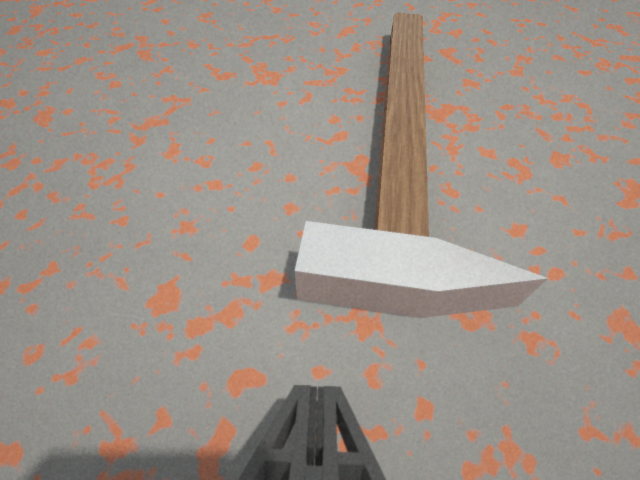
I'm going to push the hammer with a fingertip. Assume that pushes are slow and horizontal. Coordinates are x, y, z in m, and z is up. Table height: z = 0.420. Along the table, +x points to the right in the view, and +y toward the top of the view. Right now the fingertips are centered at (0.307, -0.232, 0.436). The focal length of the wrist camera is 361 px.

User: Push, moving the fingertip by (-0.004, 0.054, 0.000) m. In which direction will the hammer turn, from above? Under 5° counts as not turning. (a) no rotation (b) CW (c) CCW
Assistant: b
